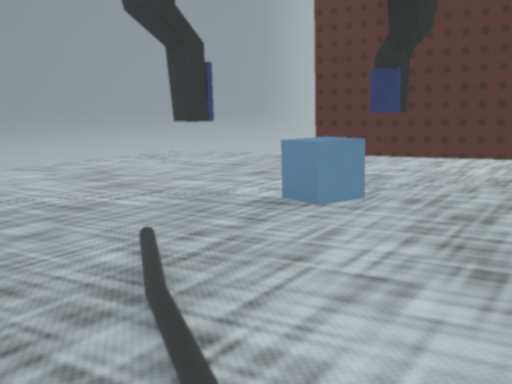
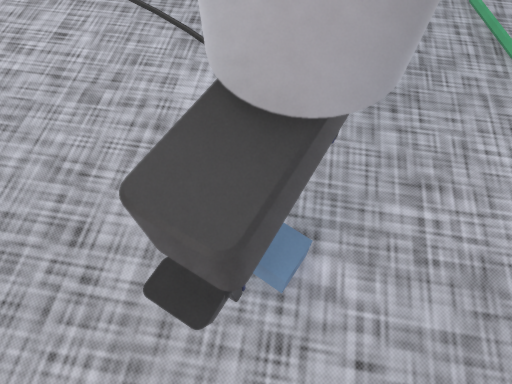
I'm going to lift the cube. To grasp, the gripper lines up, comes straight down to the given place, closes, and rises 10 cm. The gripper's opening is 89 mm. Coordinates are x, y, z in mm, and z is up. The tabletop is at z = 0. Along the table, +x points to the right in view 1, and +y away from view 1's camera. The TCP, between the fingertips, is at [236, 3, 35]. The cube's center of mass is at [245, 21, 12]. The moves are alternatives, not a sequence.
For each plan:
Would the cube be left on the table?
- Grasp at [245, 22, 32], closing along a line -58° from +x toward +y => Yes
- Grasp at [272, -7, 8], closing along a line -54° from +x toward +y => Yes
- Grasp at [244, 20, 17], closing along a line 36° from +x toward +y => No
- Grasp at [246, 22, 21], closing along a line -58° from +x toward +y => No
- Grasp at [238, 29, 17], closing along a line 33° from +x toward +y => No
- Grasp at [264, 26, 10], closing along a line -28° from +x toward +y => Yes
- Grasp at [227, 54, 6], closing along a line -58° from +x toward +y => Yes
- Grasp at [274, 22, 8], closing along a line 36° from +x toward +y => Yes
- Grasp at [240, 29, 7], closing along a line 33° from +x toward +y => No
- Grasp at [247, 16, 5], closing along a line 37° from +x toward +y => No
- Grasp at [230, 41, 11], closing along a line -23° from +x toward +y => Yes
